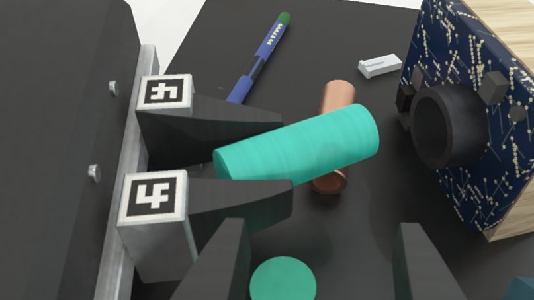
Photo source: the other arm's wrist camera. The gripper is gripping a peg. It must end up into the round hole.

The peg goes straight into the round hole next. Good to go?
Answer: No. Swing the peg's back end 9° toward the top of the picture and 10° further from the camera, pivoting on its tip. Move the peg 3.6 mm toward the bottom of the picture. Then guide it straight in.

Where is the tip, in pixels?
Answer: [362, 130]

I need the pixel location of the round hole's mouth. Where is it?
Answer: [429, 128]

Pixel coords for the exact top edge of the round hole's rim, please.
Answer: [424, 96]

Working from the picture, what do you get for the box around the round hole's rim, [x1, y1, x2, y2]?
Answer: [413, 96, 447, 160]

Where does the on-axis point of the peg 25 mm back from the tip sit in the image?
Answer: [303, 151]

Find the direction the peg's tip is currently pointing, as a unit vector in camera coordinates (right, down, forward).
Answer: [0.86, -0.31, 0.40]

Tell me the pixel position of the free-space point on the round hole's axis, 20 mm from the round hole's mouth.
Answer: [381, 136]

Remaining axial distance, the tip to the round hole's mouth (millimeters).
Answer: 27.9 mm

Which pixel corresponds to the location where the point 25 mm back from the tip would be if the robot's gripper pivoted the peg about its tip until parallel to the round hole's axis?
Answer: [296, 140]

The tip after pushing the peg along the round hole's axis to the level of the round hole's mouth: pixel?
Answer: [429, 119]
